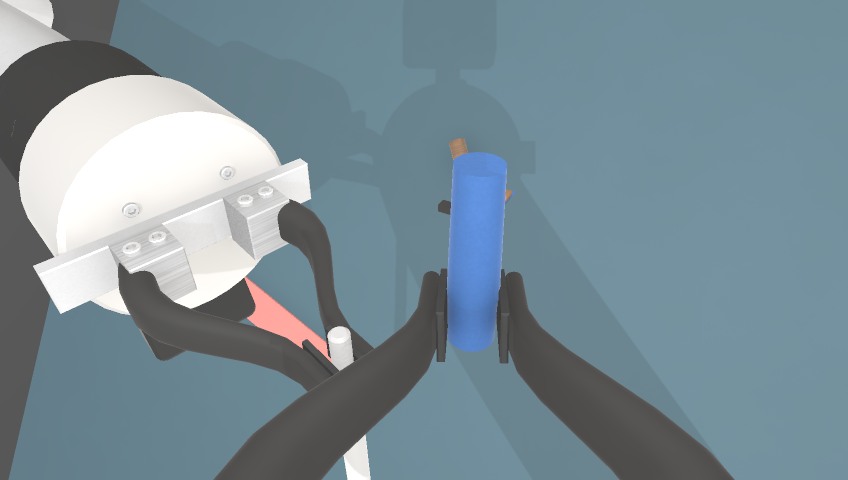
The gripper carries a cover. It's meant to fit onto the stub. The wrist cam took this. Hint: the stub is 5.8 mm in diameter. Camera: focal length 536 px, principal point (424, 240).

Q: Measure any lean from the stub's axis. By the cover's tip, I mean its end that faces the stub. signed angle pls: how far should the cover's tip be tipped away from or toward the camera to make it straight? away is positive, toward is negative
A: +2°
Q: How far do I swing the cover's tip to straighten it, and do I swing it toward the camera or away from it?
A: 2°, away from the camera
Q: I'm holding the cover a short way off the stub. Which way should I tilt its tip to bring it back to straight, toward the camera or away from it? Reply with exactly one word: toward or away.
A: away
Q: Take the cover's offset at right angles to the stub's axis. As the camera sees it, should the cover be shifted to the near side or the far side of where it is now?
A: the far side
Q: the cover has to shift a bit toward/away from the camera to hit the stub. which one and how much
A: away, 3.4 mm
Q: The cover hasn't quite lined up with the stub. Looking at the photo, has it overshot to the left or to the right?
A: It has overshot to the right.
